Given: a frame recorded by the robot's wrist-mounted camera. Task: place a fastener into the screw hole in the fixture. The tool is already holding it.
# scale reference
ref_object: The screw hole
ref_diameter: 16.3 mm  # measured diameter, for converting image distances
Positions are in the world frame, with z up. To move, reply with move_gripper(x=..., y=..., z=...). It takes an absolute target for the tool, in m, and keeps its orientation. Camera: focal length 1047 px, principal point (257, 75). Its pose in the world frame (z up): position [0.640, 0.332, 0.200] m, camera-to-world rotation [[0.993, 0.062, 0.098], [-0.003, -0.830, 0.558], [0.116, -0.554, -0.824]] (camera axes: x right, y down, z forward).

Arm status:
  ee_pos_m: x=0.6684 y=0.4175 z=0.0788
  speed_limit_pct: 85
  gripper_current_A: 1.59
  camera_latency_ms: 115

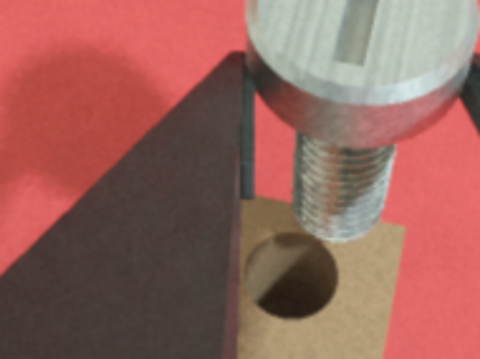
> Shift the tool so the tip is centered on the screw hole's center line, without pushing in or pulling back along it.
move_gripper(x=0.6606, y=0.4082, z=0.0782)
